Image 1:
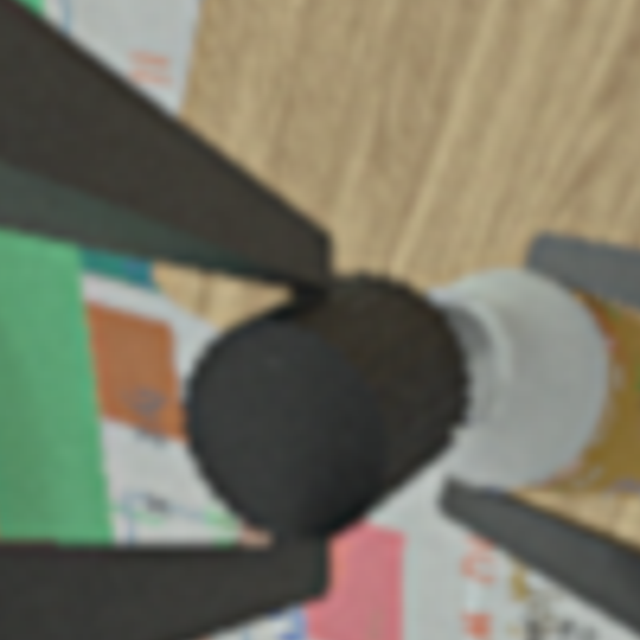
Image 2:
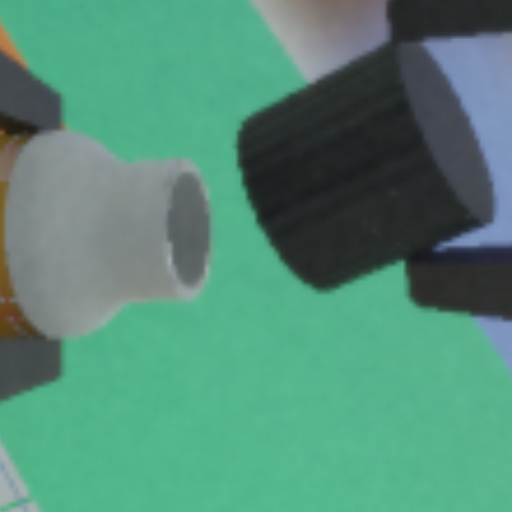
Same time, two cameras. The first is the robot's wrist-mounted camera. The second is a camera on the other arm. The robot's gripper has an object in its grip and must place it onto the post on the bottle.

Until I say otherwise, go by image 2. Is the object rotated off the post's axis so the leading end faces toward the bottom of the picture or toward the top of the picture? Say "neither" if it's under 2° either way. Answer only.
down
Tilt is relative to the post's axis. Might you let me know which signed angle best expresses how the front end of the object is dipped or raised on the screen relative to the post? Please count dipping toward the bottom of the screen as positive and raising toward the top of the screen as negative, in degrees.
+21.3°
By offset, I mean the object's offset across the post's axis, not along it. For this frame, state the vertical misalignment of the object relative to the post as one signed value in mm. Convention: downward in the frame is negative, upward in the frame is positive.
+3.3 mm
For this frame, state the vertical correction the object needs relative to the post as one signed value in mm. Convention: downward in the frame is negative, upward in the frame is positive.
-3.3 mm
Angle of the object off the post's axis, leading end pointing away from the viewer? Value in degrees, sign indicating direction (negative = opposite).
7.2
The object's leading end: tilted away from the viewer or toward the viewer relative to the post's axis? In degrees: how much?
7.2° away
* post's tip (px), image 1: x=437, y=364
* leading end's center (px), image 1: x=373, y=375
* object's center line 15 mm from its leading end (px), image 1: x=321, y=409
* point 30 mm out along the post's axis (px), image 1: x=329, y=339
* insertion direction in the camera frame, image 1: [0.48, 0.02, 0.88]
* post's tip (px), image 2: x=189, y=229
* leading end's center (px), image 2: x=290, y=203
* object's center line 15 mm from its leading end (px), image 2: x=381, y=160
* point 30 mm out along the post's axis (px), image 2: x=385, y=221
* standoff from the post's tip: 15.9 mm
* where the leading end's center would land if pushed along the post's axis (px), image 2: x=190, y=208
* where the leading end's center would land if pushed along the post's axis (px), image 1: x=428, y=386
